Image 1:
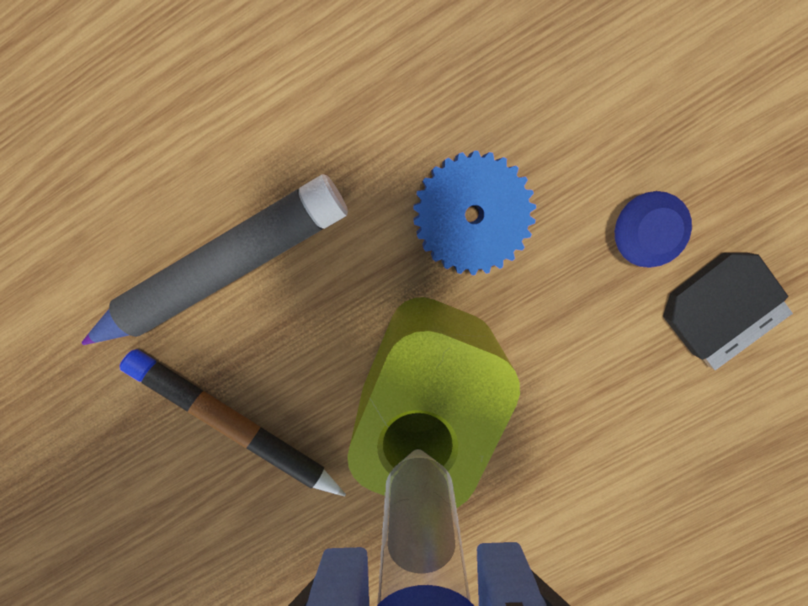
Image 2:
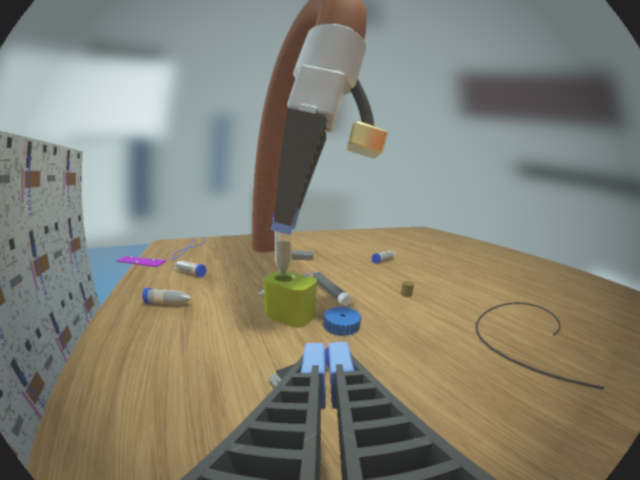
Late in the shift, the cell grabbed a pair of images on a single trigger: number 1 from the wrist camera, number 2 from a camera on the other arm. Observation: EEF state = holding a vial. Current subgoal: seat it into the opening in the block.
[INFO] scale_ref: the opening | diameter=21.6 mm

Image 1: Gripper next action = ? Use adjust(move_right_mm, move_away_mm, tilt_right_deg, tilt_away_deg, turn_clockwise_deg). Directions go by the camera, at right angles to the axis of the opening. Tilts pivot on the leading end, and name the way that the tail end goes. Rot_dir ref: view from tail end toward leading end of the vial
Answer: adjust(0.0, -1.5, 0, 0, 0)

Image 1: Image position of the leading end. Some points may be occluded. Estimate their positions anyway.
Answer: [418, 456]

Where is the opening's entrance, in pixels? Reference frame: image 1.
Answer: [417, 447]

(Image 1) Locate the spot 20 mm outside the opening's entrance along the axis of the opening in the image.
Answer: [419, 485]

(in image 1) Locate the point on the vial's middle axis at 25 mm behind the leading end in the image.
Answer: [420, 508]

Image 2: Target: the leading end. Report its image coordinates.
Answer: [283, 275]

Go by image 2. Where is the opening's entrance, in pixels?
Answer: [284, 277]

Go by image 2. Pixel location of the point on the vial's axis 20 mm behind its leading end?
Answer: [283, 258]

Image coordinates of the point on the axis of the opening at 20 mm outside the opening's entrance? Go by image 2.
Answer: [284, 260]

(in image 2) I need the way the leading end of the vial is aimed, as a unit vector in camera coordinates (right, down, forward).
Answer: [-0.05, 0.97, 0.22]

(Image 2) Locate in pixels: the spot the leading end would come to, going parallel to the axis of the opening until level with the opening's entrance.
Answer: [283, 277]

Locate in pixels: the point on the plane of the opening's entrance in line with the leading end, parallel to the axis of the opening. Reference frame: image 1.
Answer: [417, 452]

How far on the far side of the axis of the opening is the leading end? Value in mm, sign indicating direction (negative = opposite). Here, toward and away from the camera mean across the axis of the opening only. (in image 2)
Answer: 0.3
